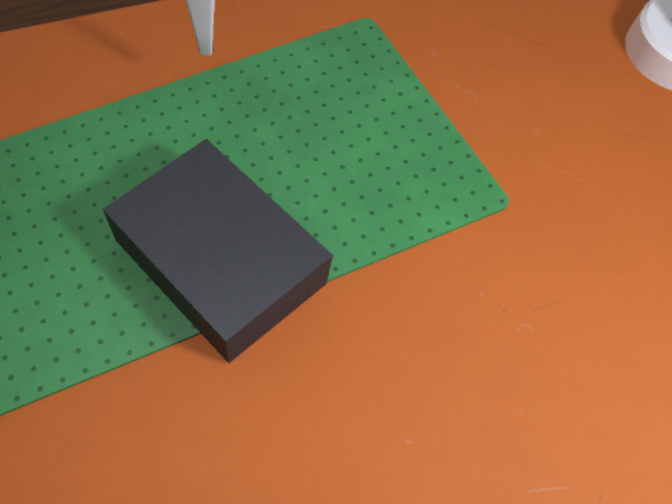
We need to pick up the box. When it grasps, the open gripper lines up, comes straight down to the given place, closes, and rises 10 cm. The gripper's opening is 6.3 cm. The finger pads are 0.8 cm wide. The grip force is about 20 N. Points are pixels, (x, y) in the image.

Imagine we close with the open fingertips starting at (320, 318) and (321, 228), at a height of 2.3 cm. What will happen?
It slips out as the fingers close.
